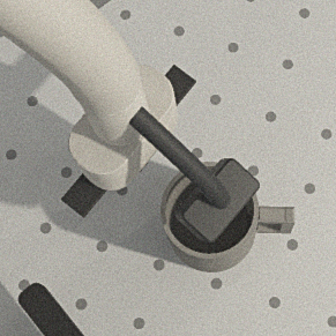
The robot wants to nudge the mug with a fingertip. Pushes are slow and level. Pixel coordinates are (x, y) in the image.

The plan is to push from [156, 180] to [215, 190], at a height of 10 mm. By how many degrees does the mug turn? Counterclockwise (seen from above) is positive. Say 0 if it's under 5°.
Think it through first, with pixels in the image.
In the image, it goes mostly right.
The center of mass is at [218, 220]. Projected to the push's height, it's at [219, 226].
The push's line passes above the center of mass.
Pushing right, above the center of mass, turns it clockwise.
Answer: -19
